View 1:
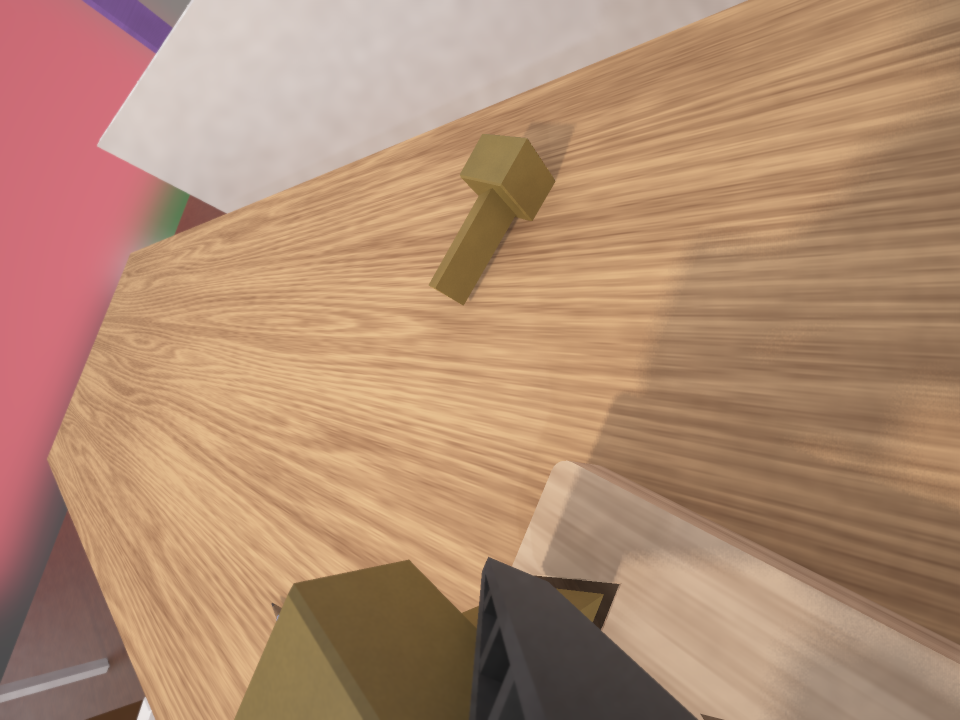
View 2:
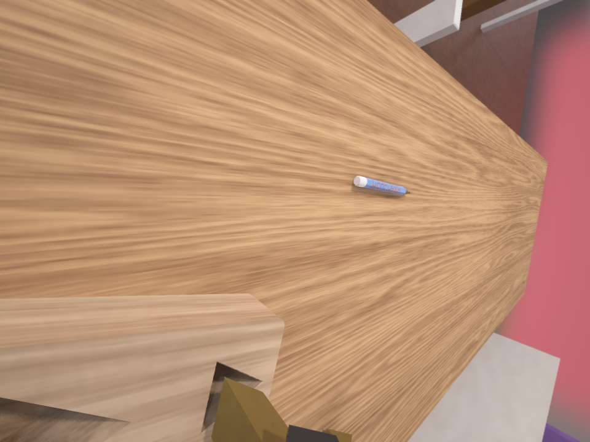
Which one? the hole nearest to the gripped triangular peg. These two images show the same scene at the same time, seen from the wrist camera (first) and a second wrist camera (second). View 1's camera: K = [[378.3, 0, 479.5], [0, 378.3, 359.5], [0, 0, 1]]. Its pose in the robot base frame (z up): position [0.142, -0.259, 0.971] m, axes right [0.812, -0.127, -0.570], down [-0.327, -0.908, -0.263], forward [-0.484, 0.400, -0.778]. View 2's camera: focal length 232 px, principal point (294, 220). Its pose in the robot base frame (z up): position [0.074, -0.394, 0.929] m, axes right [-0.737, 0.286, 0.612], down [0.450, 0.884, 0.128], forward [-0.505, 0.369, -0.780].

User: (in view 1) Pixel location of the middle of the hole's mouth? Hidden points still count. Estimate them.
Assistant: (573, 611)
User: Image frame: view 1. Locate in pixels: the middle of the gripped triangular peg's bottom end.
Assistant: (565, 616)
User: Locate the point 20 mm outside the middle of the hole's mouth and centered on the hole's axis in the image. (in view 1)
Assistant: (547, 629)
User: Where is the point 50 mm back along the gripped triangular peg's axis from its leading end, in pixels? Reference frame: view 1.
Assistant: (476, 676)
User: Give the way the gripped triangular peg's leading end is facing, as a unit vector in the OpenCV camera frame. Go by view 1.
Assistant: [0.57, 0.26, 0.78]
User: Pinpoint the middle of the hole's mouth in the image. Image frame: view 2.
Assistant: (229, 392)
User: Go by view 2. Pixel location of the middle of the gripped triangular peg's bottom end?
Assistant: (234, 401)
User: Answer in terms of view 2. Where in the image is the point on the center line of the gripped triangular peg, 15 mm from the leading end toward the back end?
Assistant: (249, 428)
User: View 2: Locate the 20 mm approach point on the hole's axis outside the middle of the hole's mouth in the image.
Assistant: (247, 426)
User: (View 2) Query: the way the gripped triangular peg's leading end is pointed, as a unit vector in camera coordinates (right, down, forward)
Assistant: [-0.61, -0.13, 0.78]
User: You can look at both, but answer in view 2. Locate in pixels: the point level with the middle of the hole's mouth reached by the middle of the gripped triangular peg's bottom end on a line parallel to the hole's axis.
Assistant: (229, 392)
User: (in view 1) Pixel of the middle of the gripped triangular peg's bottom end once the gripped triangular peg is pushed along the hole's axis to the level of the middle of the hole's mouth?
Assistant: (573, 612)
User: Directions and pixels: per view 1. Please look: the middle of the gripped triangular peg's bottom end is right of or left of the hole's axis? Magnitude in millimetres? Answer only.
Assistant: 0.0 mm
